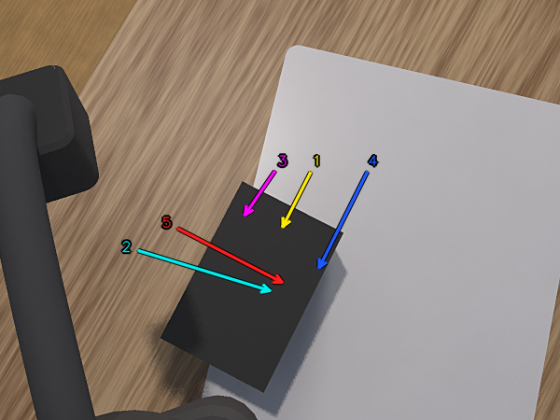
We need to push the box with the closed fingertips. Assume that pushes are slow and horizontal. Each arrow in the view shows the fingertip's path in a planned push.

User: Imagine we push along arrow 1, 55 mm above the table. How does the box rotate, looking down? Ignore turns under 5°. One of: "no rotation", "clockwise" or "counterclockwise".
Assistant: no rotation
